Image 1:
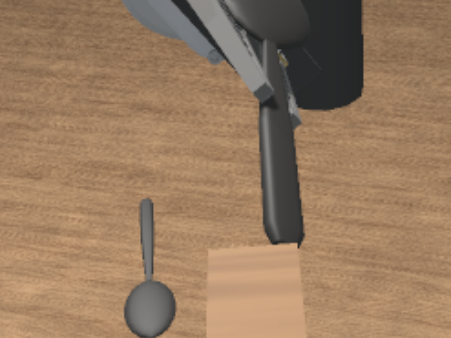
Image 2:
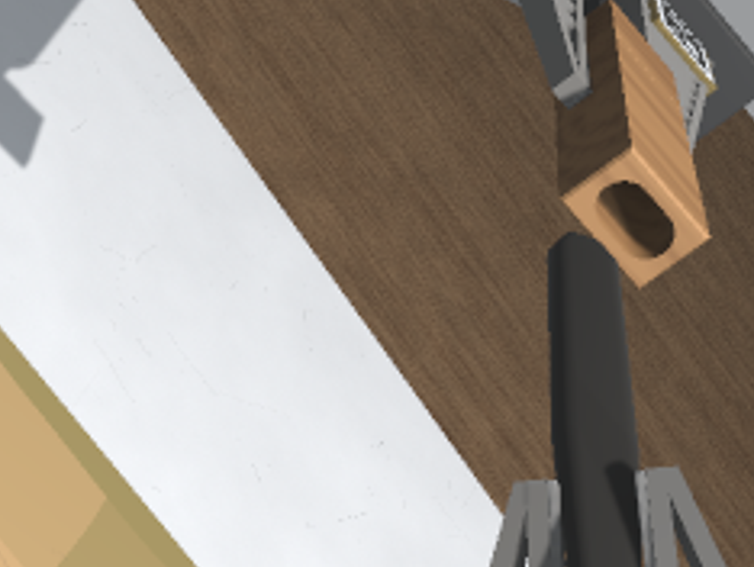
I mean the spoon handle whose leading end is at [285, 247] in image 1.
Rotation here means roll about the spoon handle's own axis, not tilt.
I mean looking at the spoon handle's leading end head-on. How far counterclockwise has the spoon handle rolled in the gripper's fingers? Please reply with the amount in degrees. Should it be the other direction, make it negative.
26
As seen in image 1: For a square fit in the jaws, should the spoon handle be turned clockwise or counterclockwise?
clockwise
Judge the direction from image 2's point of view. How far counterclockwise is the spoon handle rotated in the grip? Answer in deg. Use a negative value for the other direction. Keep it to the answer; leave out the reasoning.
-26
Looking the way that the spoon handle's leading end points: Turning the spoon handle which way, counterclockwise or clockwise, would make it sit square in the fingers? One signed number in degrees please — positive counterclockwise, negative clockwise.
26
